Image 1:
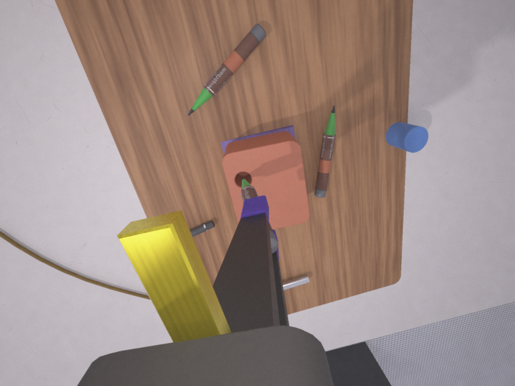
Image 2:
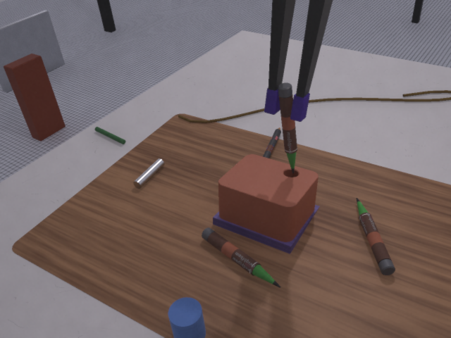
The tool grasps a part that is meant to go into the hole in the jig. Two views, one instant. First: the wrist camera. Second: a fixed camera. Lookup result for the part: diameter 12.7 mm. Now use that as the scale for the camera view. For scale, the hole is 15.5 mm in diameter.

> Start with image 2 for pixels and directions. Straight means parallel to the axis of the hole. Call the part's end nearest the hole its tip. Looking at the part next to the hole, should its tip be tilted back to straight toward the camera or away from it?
Its tip should be tilted back toward the camera.

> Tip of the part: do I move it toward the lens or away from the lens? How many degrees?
Toward the lens, 5°

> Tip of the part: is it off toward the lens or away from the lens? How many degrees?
Away from the lens, 5°

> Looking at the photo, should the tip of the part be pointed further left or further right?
It should be pointed further left.

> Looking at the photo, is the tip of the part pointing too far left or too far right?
It's pointing too far right.

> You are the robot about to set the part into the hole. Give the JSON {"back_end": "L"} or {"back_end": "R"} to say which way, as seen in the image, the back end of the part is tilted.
{"back_end": "L"}

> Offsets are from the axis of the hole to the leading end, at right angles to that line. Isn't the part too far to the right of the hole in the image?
Yes

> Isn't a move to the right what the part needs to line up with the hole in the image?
No
